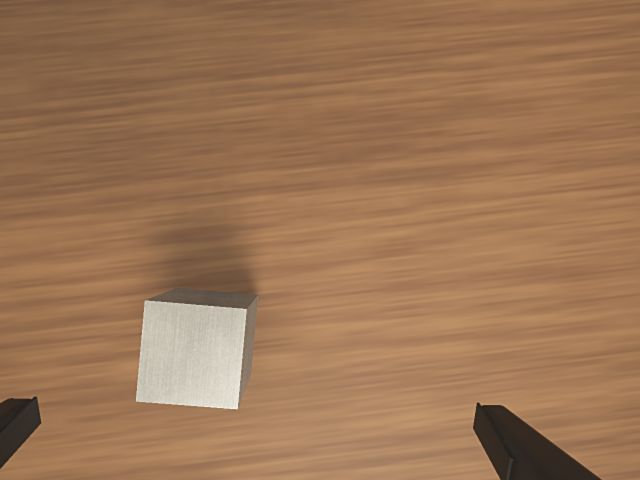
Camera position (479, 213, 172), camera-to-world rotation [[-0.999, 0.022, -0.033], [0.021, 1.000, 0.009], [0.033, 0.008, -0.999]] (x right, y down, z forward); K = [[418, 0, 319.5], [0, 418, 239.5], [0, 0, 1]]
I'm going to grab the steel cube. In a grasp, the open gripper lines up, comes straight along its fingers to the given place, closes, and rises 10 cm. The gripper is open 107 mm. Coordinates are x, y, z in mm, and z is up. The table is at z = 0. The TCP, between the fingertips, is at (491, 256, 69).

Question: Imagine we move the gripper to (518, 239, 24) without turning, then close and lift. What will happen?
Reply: It's held firmly, and lifts cleanly.

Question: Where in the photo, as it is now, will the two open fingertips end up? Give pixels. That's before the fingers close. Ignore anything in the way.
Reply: (39, 309) and (347, 316)
